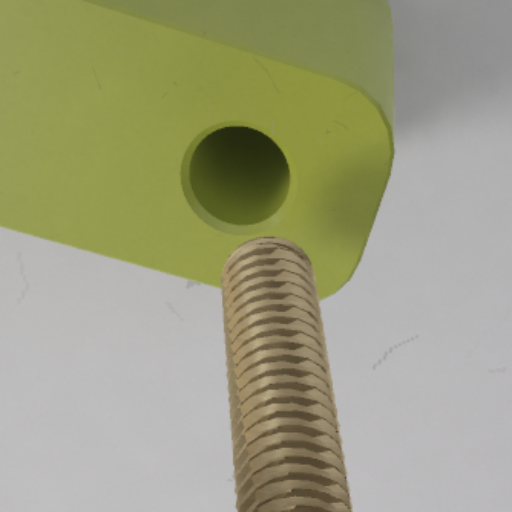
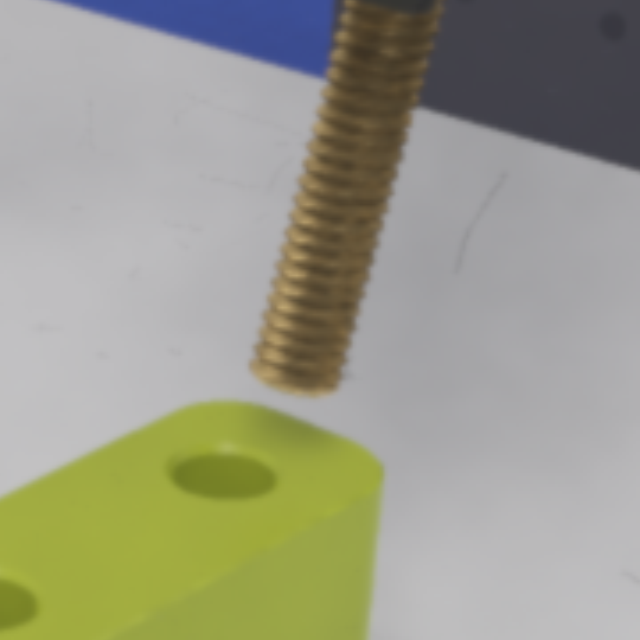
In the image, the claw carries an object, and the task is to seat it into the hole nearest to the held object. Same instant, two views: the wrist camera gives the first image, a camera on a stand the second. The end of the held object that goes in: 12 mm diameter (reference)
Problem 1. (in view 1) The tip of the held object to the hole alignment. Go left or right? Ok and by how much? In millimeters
6.0 mm left
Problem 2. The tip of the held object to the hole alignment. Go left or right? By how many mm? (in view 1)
6.0 mm left
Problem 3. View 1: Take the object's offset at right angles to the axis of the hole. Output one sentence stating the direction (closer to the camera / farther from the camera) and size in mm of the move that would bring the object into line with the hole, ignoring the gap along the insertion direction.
Move it 5.4 mm closer to the camera.
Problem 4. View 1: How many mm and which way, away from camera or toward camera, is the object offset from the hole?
5.4 mm away from the camera.
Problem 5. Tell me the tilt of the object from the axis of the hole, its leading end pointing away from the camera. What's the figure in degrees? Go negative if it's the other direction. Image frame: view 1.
-5
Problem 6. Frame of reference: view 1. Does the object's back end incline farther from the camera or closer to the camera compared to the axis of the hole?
farther
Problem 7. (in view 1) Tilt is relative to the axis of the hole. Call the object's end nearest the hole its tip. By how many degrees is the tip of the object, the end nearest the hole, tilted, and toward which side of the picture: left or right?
10° to the left
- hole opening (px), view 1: (238, 180)
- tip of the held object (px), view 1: (267, 274)
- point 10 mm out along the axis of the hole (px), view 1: (230, 213)
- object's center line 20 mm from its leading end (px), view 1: (279, 377)
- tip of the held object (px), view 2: (293, 379)
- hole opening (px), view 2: (224, 471)
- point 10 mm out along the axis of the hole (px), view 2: (228, 402)
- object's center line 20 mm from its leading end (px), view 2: (332, 233)
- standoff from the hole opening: 12.8 mm
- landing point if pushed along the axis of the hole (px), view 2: (286, 467)
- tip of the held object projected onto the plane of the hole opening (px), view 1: (275, 228)
